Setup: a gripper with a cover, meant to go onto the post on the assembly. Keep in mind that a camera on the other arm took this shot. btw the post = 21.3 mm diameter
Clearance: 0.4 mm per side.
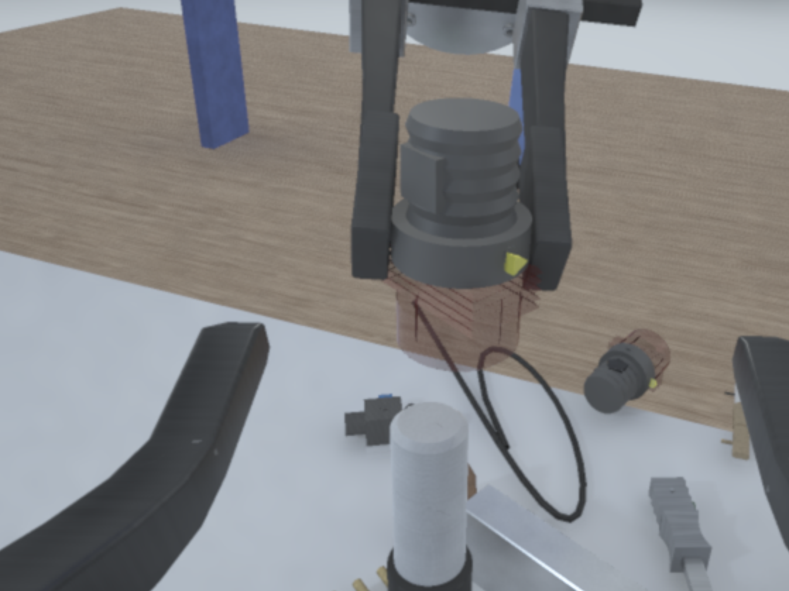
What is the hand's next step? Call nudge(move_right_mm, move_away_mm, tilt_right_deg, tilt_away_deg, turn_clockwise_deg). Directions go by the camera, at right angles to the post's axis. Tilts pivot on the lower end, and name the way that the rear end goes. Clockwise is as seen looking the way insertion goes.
nudge(-7.3, -3.7, -1, 0, 0)
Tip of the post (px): [429, 421]
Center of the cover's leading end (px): [458, 336]
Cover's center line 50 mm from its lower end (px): [463, 153]
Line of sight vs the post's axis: 51 degrees
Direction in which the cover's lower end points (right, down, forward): [-0.05, 0.88, 0.47]
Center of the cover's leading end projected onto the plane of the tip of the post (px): [456, 412]
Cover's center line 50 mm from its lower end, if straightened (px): [461, 153]
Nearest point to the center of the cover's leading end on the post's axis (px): [429, 344]
